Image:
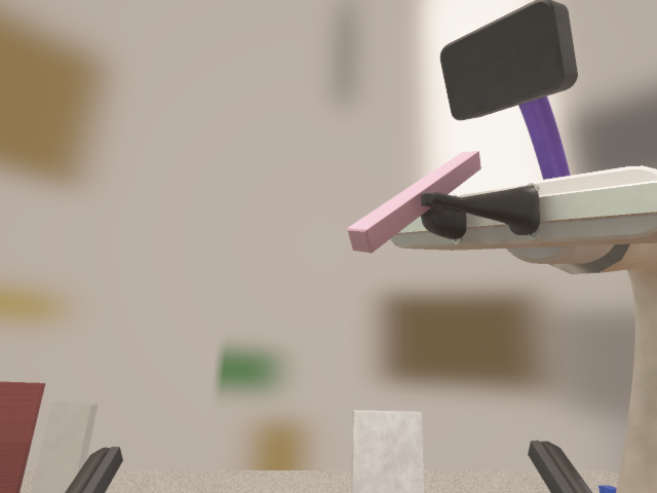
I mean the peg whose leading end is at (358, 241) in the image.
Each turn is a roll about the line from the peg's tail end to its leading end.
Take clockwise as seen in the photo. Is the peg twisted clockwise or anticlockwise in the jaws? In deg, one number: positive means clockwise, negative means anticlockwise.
+8.1
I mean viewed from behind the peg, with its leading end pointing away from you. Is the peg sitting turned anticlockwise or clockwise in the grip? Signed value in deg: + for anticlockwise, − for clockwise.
+8.1
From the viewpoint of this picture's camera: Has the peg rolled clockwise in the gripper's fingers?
yes
